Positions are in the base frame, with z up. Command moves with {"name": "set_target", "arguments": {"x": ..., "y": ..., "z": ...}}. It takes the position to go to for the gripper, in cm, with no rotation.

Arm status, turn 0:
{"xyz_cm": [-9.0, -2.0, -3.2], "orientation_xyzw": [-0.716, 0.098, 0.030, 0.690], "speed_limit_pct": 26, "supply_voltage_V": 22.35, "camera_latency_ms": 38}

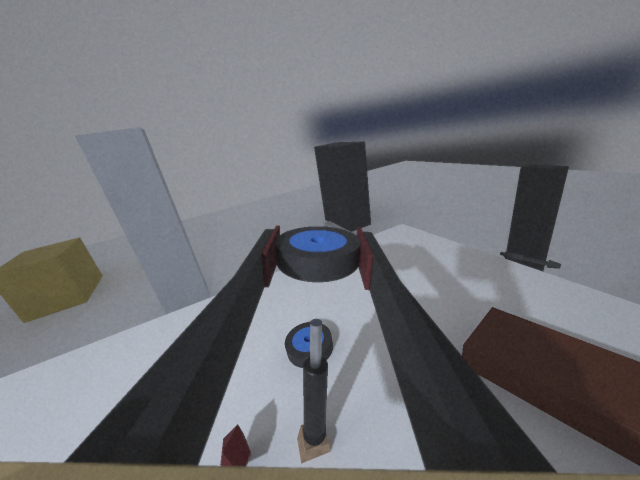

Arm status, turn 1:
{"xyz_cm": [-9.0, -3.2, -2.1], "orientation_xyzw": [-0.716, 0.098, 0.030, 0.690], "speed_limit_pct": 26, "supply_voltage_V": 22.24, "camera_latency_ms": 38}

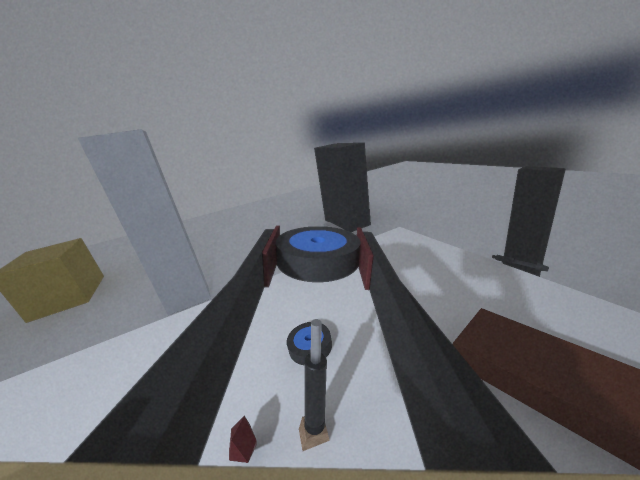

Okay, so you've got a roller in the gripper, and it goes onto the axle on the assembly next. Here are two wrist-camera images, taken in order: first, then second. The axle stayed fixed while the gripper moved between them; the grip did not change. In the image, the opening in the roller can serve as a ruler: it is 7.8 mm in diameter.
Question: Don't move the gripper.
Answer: {"name": "set_target", "arguments": {"x": -9.0, "y": -3.2, "z": -2.1}}

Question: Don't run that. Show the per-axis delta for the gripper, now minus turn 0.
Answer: [0.0, -1.2, 1.1]

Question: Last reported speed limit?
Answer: 26%
